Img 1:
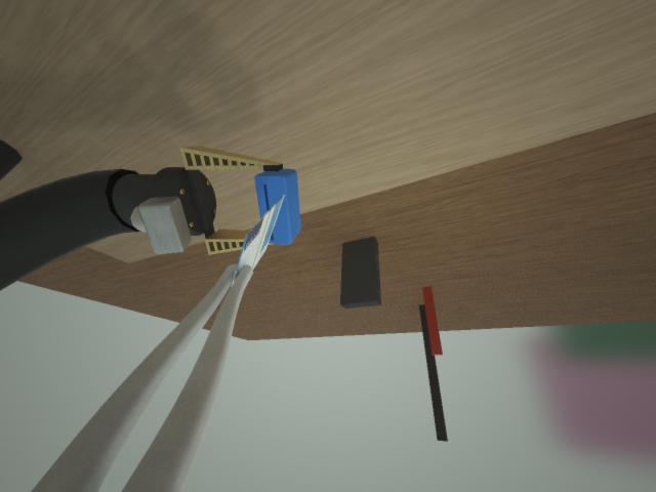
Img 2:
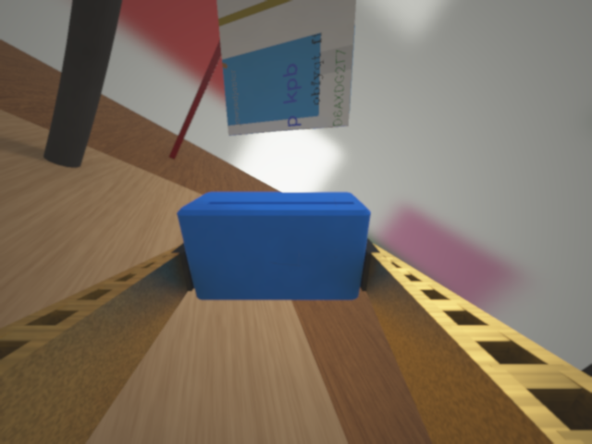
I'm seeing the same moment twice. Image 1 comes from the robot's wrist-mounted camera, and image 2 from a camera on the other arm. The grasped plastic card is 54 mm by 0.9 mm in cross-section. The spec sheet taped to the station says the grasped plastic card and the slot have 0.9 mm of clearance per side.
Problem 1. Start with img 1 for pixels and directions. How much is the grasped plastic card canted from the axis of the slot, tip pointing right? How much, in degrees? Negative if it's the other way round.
-6.6
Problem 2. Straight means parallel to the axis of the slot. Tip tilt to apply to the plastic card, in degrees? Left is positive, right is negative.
-6.6°
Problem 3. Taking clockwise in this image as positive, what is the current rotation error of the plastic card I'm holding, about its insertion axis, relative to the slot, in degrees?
+23.5°
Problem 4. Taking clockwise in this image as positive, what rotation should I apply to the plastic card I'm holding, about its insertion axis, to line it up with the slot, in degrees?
-23.5°
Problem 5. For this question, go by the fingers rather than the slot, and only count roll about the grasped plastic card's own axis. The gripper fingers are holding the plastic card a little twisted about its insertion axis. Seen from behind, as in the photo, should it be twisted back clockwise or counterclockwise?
Counterclockwise
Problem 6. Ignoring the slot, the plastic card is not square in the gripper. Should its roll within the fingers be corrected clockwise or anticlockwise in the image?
Anticlockwise
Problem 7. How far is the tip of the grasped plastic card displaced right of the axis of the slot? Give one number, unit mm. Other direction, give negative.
16
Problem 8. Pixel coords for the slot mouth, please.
(268, 213)
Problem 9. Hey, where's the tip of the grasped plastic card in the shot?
(274, 223)
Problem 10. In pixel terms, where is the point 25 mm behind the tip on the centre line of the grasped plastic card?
(266, 234)
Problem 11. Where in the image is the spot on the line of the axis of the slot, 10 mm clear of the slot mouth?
(264, 217)
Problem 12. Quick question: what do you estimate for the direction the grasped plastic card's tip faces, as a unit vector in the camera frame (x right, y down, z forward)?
[0.02, -0.44, 0.90]
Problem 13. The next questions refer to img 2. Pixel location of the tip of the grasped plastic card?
(281, 131)
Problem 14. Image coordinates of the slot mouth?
(281, 202)
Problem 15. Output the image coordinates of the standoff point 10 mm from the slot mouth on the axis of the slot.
(280, 176)
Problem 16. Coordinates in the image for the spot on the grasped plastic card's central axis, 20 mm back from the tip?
(280, 74)
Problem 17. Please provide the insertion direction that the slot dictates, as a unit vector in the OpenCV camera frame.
[0.00, 0.93, 0.37]
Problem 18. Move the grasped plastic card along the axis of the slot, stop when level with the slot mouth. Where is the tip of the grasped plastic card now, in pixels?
(282, 193)
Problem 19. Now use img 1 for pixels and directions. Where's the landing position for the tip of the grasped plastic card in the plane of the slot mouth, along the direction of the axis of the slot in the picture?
(284, 214)
